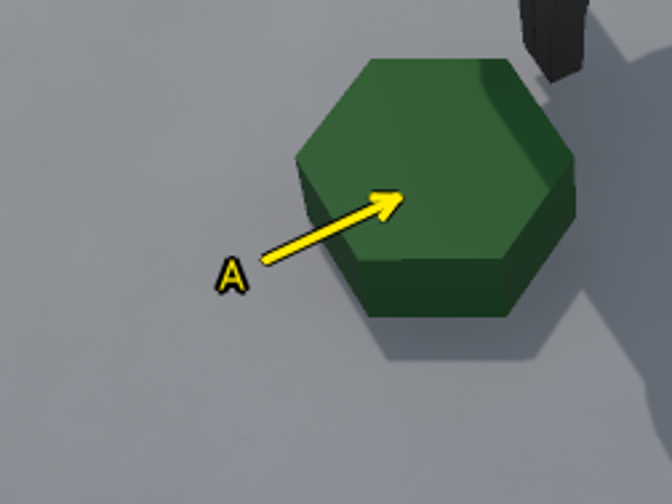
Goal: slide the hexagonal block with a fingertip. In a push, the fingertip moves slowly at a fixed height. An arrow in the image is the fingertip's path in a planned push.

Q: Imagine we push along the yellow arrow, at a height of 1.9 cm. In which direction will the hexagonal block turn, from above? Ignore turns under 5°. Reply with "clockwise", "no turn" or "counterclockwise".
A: no turn

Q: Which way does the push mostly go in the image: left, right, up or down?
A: right

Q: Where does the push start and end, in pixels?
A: From (265, 260) to (397, 197)
